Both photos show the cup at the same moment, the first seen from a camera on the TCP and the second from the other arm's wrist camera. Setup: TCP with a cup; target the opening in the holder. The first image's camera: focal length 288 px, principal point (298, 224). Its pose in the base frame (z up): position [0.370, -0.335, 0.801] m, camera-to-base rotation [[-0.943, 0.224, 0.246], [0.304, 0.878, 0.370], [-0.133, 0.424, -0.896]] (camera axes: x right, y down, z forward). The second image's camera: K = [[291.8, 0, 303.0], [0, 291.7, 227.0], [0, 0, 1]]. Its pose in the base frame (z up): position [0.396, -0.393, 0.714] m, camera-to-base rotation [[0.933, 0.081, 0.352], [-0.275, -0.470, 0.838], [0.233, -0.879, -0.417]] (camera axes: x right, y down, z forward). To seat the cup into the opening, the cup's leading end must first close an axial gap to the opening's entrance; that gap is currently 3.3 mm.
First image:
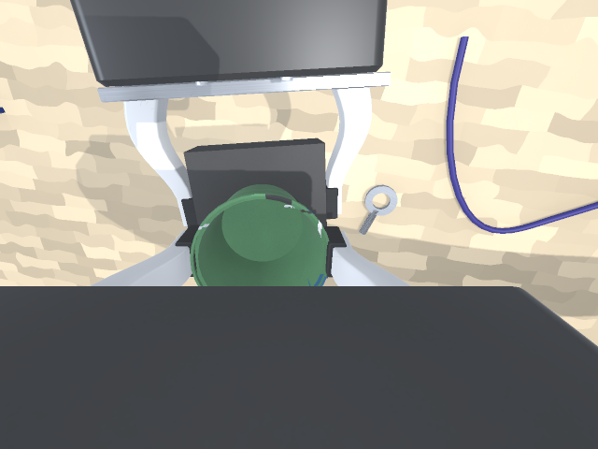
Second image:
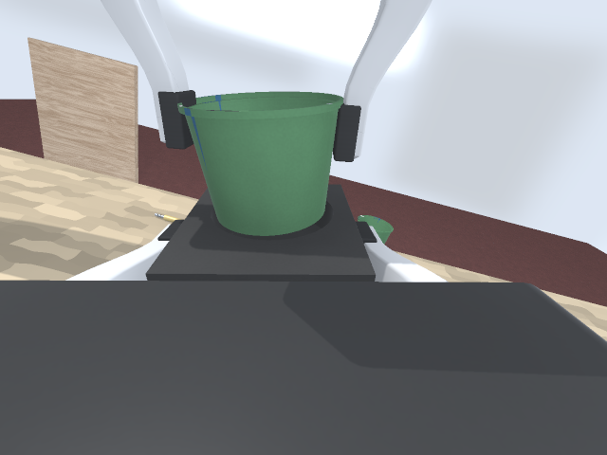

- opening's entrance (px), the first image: (263, 233)
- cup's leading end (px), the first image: (262, 225)
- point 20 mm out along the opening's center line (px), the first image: (262, 250)
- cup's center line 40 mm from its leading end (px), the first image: (262, 260)
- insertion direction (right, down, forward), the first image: [-0.07, -0.37, 0.93]
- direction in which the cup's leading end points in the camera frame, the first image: [-0.12, -0.35, 0.93]
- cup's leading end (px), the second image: (271, 208)
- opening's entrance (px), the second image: (273, 208)
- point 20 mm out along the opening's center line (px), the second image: (272, 164)
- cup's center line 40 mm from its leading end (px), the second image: (263, 103)
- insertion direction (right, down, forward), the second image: [-0.03, 0.88, 0.48]
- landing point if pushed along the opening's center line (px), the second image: (271, 215)
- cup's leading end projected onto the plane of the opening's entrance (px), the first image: (263, 222)
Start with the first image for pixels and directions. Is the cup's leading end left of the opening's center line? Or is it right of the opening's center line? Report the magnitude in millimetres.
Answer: left, 1.1 mm
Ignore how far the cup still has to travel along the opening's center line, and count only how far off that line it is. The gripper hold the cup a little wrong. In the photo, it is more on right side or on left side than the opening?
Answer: Left side
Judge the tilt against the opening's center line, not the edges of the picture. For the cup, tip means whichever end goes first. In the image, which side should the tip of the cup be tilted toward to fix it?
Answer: Right
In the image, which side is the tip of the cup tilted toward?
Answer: Left
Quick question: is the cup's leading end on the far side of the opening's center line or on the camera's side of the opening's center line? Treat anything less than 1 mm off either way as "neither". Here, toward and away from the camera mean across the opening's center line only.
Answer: camera's side
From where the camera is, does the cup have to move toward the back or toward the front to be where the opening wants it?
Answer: back
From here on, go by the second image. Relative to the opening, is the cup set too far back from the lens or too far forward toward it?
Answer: Too far forward toward the lens, 6.2 mm.
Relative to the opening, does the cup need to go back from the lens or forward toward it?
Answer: Back from the lens, 6.2 mm.
